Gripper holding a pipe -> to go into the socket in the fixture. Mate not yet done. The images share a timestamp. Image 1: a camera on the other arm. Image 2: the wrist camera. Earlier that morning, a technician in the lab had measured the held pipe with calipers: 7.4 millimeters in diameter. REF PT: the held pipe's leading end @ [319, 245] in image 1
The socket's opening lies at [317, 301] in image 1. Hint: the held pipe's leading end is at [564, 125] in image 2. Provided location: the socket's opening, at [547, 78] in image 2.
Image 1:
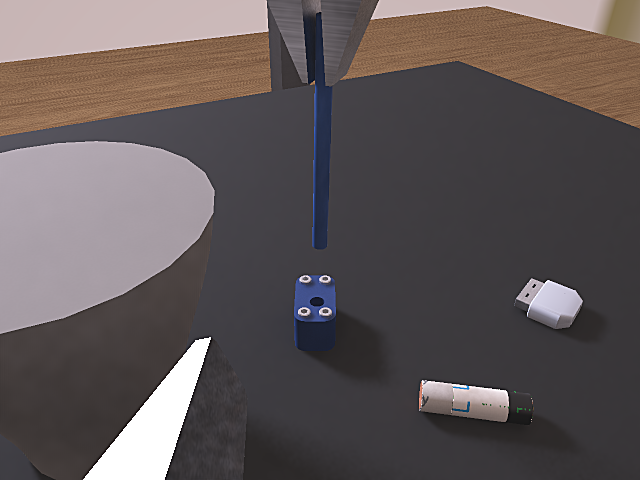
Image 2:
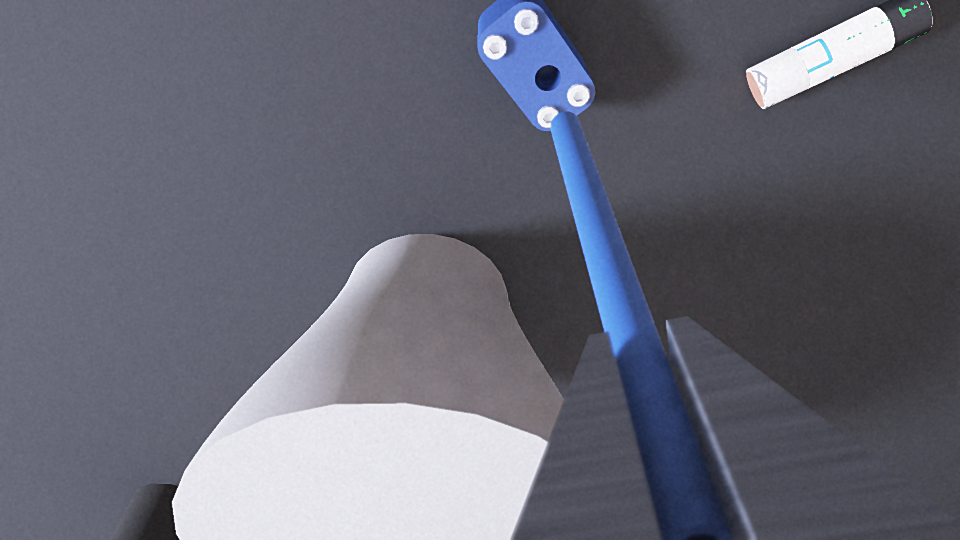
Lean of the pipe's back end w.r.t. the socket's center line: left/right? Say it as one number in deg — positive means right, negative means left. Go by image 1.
1
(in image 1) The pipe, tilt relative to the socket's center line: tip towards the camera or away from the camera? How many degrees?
0°
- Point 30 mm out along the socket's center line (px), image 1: [317, 256]
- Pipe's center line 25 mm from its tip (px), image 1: [320, 202]
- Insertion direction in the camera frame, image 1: [0.00, 0.83, 0.56]
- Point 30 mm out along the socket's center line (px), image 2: [557, 118]
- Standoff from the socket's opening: 37.1 mm
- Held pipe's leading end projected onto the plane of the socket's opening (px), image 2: [551, 74]
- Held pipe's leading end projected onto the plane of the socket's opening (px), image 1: [319, 301]
